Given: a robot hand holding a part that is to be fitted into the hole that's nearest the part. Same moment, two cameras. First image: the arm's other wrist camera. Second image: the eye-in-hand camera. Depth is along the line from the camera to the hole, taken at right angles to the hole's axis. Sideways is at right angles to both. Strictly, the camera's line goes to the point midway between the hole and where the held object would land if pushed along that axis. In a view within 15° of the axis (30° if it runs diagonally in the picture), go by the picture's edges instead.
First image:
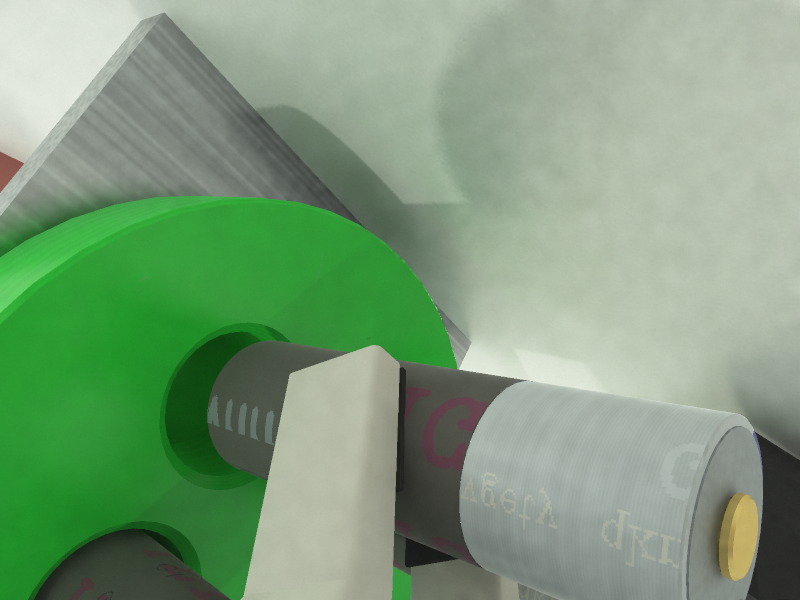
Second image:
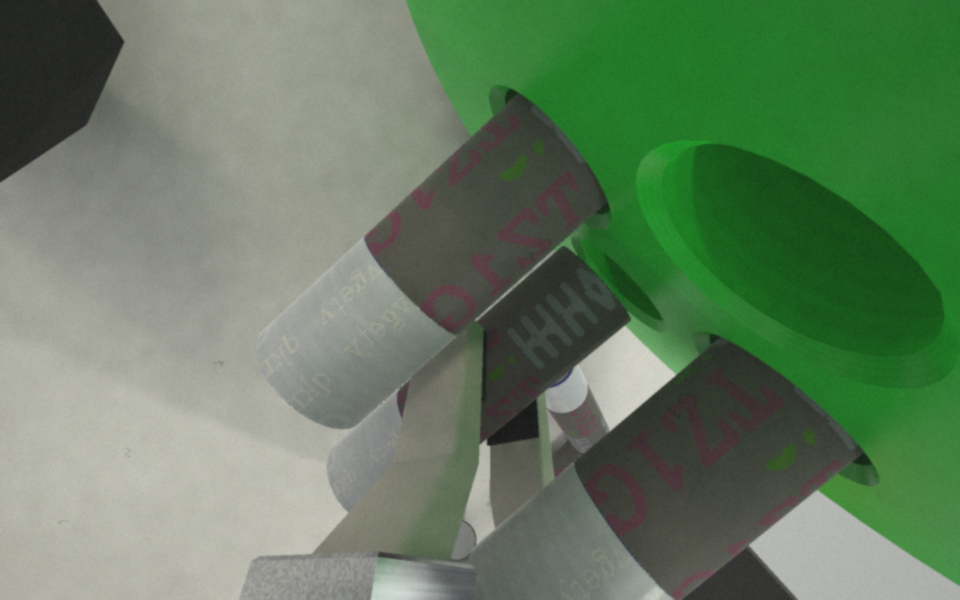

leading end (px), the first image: [265, 405]
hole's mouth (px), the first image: [239, 406]
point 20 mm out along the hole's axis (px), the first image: [319, 439]
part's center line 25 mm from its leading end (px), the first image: [373, 435]
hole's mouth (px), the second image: [615, 284]
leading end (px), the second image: [596, 281]
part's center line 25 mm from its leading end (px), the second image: [507, 357]
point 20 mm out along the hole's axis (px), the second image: [543, 346]
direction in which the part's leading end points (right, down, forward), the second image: [0.74, -0.66, -0.13]
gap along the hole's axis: 2.6 mm
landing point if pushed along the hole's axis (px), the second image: [606, 273]
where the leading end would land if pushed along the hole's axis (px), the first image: [255, 401]
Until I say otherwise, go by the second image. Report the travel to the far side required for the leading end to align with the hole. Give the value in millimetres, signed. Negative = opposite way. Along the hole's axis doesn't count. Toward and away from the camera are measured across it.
0.6
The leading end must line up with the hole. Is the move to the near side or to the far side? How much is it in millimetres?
0.6 mm to the far side
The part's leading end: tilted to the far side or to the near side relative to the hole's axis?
near side
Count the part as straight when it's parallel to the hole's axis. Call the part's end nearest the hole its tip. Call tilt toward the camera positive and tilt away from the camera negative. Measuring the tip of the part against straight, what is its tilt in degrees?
+4°
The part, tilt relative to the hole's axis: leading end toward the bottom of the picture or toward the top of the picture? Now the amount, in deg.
1° down
